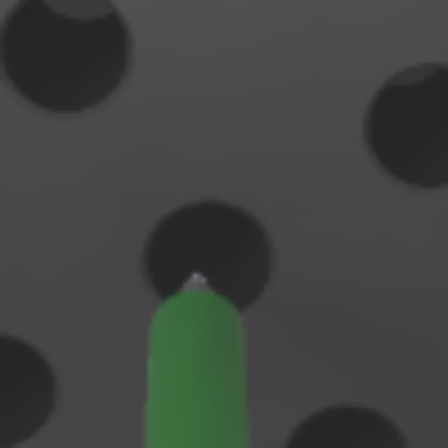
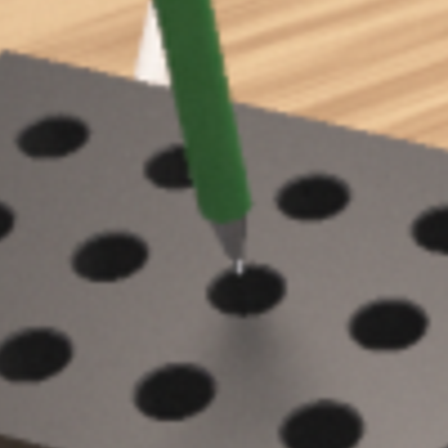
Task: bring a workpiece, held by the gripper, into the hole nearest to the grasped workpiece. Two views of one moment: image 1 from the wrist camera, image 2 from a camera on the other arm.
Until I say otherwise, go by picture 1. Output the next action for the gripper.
It's lined up and straight, so slide it straight in.
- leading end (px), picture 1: x=196, y=278
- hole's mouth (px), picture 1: x=209, y=264
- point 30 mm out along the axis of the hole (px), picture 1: x=211, y=410
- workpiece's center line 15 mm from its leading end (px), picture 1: x=196, y=349
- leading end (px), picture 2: x=239, y=272
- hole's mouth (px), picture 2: x=247, y=289
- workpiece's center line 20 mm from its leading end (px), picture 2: x=215, y=158
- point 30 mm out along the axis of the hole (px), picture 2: x=213, y=115
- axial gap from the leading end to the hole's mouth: 3 mm
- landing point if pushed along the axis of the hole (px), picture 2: x=242, y=286
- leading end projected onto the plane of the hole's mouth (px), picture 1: x=196, y=266
